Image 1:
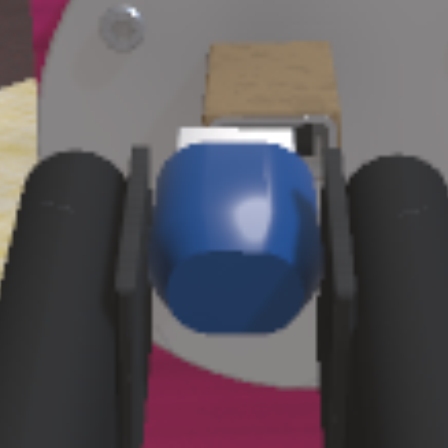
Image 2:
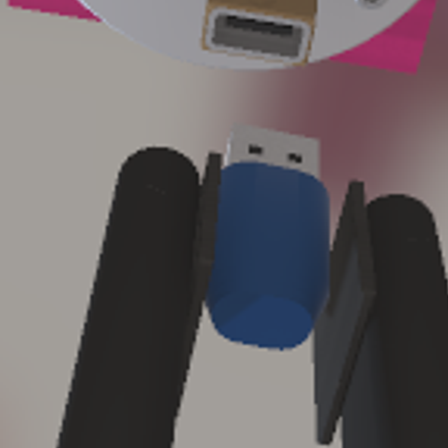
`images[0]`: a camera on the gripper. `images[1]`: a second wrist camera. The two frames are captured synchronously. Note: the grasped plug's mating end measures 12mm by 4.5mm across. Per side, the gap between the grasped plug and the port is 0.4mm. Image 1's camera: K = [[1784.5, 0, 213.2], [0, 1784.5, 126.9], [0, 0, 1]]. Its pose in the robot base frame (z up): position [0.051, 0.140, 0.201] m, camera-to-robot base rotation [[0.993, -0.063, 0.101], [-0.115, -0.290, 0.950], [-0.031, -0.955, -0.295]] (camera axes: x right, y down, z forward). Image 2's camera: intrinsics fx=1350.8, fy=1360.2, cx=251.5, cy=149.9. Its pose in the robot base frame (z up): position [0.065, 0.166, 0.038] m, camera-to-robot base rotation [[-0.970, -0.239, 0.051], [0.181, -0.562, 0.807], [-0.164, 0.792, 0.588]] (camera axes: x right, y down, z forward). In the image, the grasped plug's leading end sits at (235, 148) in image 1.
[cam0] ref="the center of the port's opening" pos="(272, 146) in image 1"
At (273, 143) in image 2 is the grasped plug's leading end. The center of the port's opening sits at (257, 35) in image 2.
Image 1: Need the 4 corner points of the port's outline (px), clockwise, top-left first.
(215, 126), (328, 123), (328, 167), (217, 169)
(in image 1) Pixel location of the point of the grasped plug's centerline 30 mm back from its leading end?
(235, 264)
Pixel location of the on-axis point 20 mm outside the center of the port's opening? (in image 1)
(273, 206)
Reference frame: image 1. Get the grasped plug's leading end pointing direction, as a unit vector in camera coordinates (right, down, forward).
[0.01, -0.33, 0.94]
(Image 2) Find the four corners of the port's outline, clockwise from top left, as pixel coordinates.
(216, 12), (304, 27), (297, 58), (211, 43)
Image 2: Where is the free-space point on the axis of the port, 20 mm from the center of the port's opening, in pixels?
(251, 115)
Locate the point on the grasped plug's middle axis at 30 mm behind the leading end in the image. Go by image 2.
(264, 286)
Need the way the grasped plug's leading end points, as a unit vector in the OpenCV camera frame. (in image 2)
[0.05, -0.56, 0.83]
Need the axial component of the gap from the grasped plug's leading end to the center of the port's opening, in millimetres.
17.6 mm
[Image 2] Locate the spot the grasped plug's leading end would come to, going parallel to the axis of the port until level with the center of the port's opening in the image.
(277, 72)
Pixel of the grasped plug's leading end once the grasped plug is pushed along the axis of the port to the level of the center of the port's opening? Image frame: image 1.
(237, 100)
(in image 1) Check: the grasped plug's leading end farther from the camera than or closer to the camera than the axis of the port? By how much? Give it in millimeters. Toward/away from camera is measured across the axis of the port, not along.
Closer, 5.5 mm
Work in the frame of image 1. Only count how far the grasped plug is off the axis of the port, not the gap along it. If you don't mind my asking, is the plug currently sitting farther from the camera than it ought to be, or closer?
closer
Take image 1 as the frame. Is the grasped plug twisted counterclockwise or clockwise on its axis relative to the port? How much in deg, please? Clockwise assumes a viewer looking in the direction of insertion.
Clockwise, 2°
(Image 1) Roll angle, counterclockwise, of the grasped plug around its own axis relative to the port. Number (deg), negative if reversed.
-2
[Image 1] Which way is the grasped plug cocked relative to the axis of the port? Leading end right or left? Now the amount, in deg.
Left, 1°
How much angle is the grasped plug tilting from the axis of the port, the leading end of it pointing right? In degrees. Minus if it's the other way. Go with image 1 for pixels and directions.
-1
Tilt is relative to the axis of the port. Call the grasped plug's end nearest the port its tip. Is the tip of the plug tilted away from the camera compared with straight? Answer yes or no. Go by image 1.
no
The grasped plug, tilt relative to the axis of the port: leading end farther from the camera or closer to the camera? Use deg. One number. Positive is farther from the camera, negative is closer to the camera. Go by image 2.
2
